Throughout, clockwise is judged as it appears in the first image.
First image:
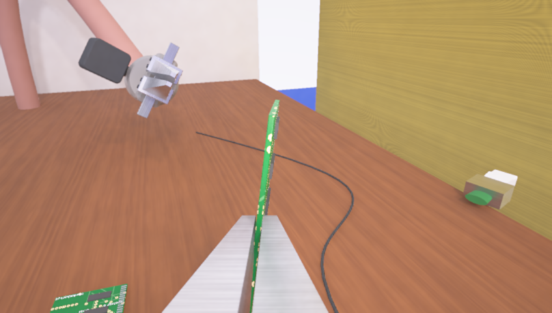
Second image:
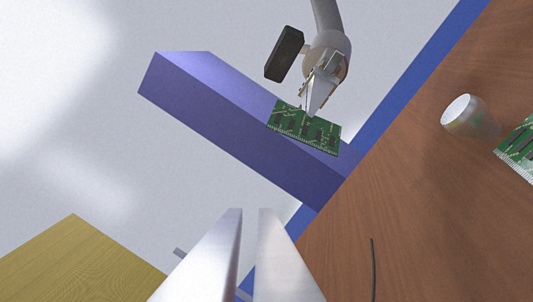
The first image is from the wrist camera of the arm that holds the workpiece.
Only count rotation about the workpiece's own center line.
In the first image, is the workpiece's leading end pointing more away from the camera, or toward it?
Away

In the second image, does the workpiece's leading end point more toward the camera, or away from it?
Toward

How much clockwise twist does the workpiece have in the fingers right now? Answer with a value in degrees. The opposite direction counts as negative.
7

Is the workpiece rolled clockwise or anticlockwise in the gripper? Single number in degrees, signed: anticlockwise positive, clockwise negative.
-7
